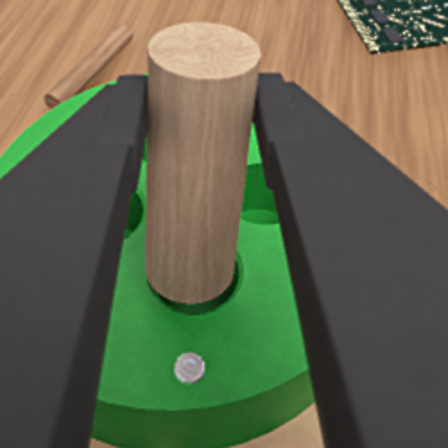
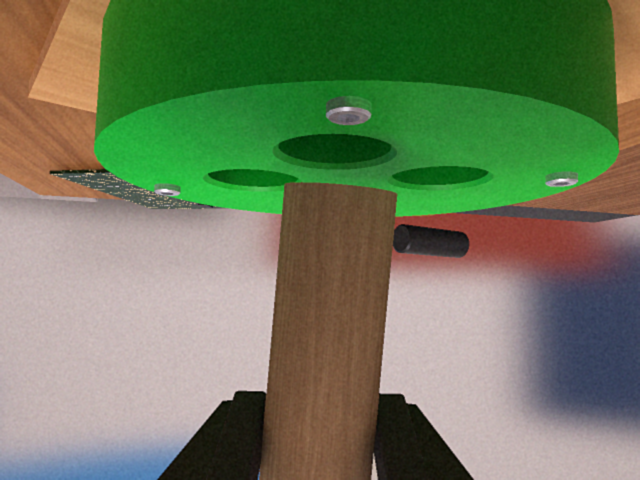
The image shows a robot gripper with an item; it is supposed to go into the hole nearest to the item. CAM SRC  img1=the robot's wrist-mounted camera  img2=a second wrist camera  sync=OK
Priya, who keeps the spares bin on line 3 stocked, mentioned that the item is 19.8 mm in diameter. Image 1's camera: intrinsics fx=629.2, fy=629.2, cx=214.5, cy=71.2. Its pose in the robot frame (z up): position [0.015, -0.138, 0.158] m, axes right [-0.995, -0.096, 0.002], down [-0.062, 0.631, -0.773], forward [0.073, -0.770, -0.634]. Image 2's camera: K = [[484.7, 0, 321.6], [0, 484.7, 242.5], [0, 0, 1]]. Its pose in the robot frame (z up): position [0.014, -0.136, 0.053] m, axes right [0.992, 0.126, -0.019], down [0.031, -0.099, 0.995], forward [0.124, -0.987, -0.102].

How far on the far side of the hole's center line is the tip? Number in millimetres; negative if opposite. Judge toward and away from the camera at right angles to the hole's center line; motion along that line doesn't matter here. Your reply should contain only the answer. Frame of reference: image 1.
-4.0
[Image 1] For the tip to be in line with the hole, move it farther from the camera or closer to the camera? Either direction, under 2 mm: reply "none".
Farther
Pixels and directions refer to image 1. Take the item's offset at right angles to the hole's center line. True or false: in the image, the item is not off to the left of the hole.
False
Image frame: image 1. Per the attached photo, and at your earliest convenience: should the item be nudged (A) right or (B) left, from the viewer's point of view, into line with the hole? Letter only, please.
A
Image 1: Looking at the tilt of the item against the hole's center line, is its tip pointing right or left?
Left
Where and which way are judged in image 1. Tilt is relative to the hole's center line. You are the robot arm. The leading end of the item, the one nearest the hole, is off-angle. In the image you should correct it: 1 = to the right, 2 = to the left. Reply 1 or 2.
1
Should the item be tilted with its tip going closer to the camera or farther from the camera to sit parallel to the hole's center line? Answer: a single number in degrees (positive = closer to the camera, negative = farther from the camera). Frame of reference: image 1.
-7
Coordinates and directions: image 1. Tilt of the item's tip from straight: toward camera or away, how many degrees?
Toward, 7°
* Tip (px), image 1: (189, 266)
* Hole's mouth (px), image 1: (195, 269)
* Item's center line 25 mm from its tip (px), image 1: (195, 182)
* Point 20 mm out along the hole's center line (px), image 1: (193, 216)
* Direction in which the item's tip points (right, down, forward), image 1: [-0.07, 0.85, 0.53]
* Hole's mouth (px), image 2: (334, 154)
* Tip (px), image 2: (340, 189)
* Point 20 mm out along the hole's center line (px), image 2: (332, 261)
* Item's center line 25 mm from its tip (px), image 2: (328, 330)
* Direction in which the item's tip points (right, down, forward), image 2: [0.09, -1.00, -0.02]
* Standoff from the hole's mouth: 7.6 mm
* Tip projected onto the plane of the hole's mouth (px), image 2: (341, 147)
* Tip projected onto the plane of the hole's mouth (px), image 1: (190, 285)
